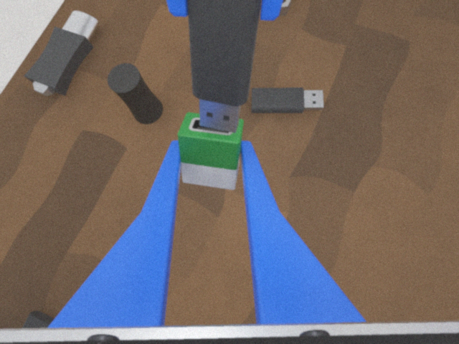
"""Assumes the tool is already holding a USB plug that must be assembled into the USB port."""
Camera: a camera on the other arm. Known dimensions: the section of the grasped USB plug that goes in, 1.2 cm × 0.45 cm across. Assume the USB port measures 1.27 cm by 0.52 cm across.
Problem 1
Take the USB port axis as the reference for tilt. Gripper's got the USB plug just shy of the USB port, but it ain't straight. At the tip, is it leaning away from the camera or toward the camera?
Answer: Away
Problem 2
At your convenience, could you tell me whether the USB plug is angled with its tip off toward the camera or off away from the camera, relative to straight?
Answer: Away
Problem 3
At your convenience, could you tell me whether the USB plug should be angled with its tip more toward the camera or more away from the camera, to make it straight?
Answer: Toward
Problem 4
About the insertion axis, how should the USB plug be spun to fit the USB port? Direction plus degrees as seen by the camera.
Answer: CCW 5.0°
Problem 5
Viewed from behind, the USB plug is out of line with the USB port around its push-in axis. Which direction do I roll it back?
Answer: Counterclockwise
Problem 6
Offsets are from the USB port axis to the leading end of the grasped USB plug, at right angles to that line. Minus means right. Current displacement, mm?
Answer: -2.5 mm
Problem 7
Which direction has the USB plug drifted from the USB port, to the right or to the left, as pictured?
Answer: It has drifted to the right.
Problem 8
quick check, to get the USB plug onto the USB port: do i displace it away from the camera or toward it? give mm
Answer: away from the camera, 2.7 mm
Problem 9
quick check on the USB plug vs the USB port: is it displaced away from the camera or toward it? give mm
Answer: toward the camera, 2.7 mm
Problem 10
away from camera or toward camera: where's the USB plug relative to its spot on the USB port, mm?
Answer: toward camera, 2.7 mm
